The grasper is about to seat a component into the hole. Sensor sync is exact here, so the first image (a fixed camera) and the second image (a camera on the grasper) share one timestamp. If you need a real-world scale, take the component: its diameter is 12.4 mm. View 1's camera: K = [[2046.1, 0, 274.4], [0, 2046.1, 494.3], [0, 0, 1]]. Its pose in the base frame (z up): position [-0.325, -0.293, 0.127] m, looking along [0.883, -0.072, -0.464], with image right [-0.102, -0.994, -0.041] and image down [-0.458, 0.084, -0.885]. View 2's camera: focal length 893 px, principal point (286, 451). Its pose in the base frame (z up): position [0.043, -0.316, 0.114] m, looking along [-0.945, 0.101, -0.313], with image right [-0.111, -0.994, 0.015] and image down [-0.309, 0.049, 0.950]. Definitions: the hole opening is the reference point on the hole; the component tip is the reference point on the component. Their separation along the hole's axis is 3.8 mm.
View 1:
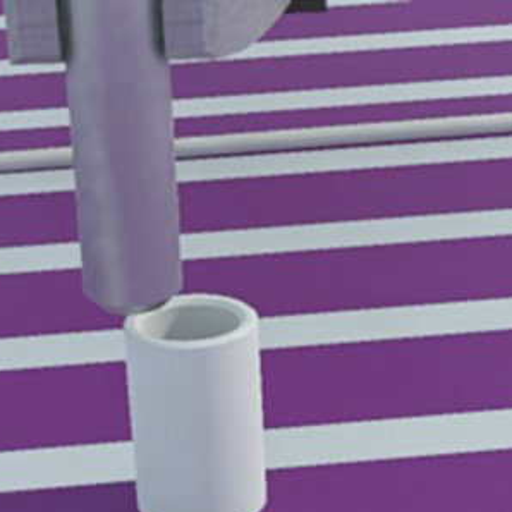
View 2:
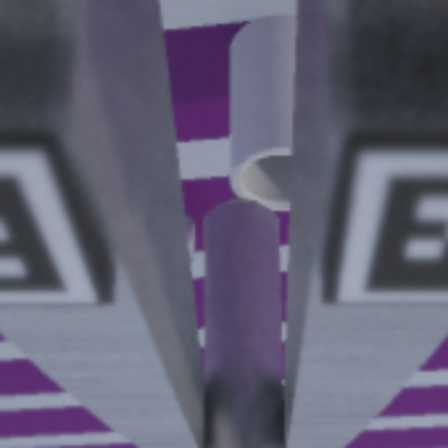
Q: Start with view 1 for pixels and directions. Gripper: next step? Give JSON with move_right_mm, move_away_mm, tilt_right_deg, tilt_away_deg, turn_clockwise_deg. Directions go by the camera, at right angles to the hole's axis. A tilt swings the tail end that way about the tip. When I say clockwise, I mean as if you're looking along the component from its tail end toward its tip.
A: {"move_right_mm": 7.0, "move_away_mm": 2.2, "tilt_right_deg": -1, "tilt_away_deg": 1, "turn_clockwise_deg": 0}
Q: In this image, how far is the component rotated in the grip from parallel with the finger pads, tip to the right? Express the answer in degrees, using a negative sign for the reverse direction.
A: -1
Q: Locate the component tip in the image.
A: (134, 301)
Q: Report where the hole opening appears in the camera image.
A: (190, 318)
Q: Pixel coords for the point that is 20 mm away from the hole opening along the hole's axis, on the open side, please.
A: (180, 169)
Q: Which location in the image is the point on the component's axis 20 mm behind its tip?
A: (123, 150)
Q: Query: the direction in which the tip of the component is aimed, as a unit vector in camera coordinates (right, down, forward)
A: [0.03, 0.87, 0.48]
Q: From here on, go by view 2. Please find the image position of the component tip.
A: (241, 212)
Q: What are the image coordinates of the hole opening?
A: (281, 182)
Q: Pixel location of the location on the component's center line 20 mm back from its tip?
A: (243, 322)
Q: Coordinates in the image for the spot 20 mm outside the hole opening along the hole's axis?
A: (283, 291)
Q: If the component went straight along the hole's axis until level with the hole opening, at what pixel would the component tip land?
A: (241, 192)
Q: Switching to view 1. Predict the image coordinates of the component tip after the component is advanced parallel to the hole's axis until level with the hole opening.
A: (136, 329)
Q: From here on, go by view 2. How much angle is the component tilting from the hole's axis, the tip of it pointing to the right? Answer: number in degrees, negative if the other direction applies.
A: -1
